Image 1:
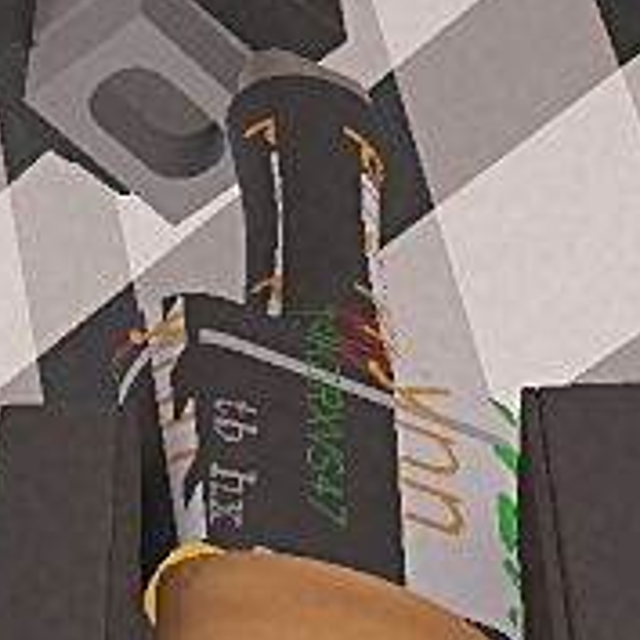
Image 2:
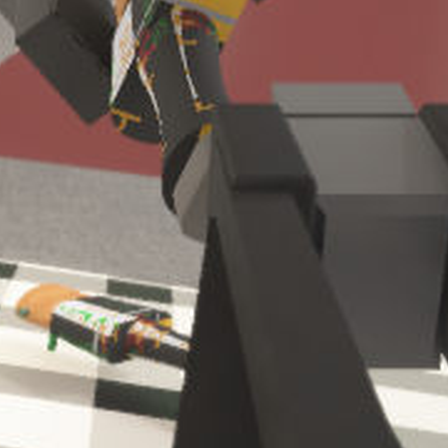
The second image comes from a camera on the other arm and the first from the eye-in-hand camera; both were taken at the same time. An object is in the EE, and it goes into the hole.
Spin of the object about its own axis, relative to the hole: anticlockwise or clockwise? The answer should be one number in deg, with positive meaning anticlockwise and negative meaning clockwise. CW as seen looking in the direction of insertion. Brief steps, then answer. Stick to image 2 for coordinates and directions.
Across its tip, its midline runs from (194, 194) to (242, 210)
Matched to the hole, that would run from (191, 203) to (244, 202)
So it's rolled about 22° anticlockwise
So: 22
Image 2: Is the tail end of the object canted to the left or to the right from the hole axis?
Left
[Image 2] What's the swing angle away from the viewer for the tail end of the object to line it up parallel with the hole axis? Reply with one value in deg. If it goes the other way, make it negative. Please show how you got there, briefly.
Tip at (218, 202)
50 mm back along its center line: (168, 17)
If it were straight, that would be at (186, 31)
The difference has a component of 18.0 px toward the viewer
At about 6.52 px/mm, that's 18.0 / 6.52 = 2.8 mm
Its tail end leans asin(2.8 / 50) = 3° that way, so its tip points away from the viewer
So: 3
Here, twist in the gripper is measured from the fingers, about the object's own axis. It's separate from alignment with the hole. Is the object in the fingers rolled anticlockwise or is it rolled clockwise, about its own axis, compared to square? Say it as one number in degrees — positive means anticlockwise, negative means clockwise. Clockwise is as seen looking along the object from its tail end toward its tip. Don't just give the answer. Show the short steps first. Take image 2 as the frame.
Across its tip, its midline runs from (194, 194) to (242, 210)
Square in the fingers, that would run from (202, 185) to (233, 220)
So it's rolled about 29° clockwise
So: -29
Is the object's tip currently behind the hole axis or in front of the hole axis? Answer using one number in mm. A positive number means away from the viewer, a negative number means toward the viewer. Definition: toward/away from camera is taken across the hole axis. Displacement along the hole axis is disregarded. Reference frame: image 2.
1.5
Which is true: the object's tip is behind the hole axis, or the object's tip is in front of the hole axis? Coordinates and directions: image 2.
Behind
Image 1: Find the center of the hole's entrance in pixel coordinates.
(158, 124)
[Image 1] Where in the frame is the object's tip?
(303, 91)
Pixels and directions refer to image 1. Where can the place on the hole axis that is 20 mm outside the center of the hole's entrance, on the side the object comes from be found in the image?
(149, 290)
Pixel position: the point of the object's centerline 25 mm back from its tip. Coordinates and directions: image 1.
(315, 285)
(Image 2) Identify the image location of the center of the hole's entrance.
(329, 162)
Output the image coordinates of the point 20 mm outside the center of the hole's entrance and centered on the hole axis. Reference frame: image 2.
(298, 84)
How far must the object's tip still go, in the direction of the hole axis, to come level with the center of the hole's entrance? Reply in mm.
0.4 mm
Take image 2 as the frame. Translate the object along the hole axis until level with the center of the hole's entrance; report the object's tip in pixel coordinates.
(218, 204)
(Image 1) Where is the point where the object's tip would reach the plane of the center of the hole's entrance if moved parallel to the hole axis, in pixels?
(303, 88)
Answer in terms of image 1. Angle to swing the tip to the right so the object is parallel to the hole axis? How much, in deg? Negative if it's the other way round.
1
